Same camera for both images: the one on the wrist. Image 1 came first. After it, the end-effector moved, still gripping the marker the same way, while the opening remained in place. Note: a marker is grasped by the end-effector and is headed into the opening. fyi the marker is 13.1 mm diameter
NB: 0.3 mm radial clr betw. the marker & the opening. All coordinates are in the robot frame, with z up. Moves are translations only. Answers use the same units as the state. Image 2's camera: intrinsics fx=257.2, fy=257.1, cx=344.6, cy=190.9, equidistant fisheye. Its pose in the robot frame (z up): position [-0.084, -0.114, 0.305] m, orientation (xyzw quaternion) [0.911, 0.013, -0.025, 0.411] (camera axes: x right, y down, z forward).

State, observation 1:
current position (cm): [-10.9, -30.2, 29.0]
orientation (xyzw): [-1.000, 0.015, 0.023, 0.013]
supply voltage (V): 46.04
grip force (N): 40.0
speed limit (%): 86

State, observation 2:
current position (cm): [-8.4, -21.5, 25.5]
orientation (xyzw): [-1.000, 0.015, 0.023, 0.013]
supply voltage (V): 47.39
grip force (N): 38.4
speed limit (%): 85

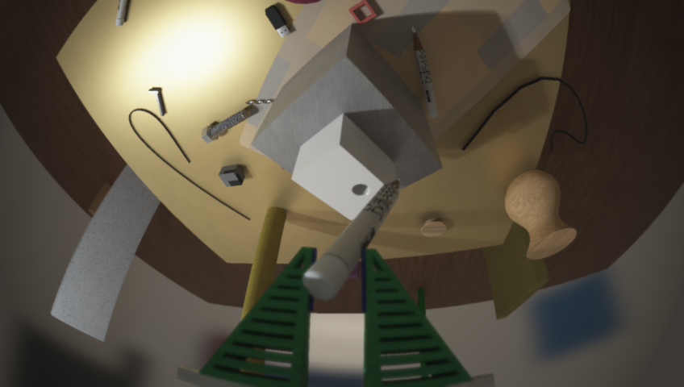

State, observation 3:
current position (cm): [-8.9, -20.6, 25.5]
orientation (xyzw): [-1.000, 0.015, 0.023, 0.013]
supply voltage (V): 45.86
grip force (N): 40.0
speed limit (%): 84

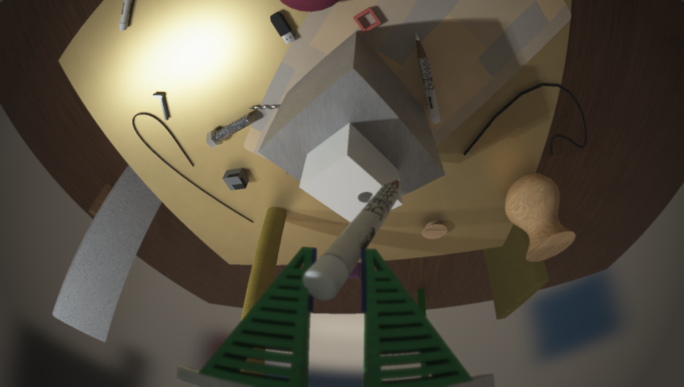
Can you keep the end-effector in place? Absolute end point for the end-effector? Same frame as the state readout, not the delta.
[-8.9, -20.6, 25.5]
